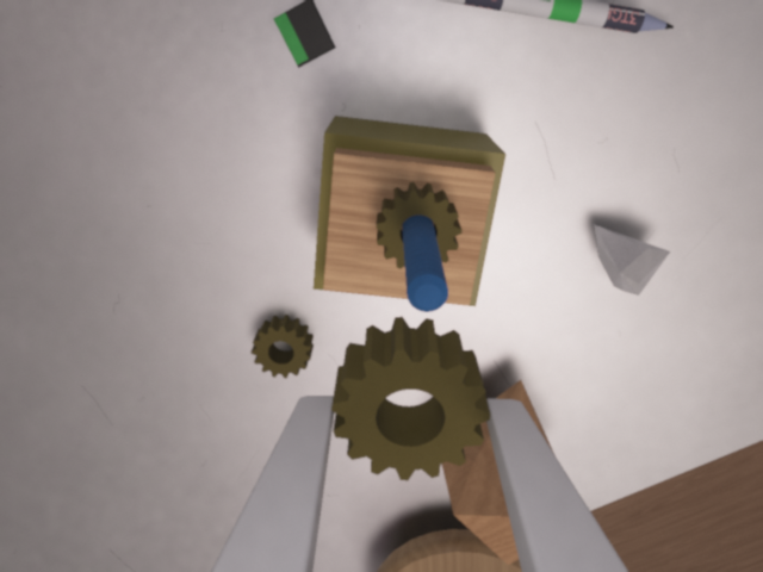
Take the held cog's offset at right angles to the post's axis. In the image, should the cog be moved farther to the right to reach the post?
Yes

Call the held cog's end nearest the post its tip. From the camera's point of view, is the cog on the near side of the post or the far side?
The far side.
